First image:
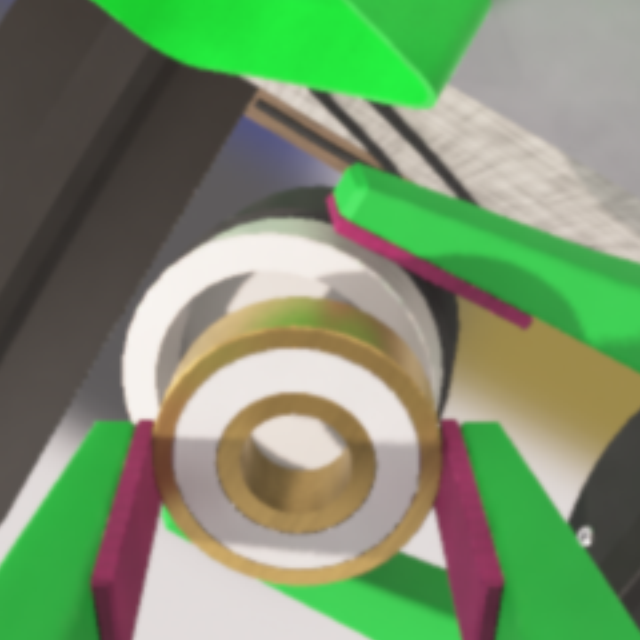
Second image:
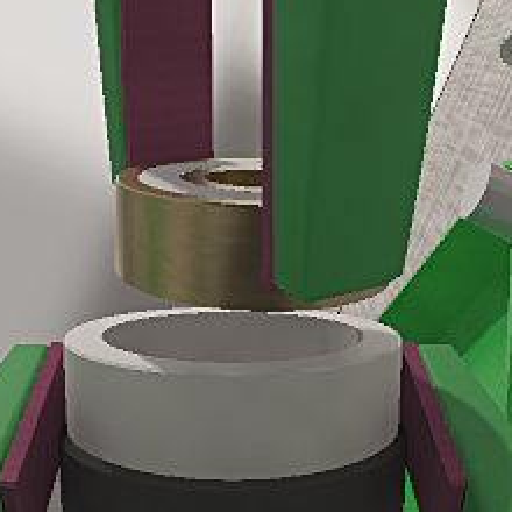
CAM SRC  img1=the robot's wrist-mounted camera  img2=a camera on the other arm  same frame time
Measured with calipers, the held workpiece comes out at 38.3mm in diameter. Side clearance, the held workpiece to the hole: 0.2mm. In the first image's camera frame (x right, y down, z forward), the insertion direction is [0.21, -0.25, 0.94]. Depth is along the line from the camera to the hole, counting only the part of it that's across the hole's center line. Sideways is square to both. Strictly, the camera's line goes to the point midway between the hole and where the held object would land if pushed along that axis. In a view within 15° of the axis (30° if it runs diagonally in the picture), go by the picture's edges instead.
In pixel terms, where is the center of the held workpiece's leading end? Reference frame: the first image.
(301, 424)

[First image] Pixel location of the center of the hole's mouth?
(273, 393)

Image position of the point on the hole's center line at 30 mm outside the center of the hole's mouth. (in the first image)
(217, 476)

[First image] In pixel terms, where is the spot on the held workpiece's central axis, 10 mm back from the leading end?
(296, 456)

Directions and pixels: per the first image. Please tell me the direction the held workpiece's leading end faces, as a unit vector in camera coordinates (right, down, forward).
[0.06, -0.30, 0.95]

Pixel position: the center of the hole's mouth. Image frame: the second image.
(232, 333)

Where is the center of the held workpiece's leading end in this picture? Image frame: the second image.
(253, 267)

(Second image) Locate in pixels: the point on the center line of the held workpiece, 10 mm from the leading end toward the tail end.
(256, 196)

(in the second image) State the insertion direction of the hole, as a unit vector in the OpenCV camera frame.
[0.00, 1.00, 0.08]

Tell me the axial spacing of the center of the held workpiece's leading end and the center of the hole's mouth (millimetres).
10.4 mm

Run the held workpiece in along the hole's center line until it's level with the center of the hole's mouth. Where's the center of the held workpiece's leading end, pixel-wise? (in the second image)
(253, 341)

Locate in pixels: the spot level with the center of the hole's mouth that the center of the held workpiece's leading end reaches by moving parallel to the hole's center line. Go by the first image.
(315, 399)
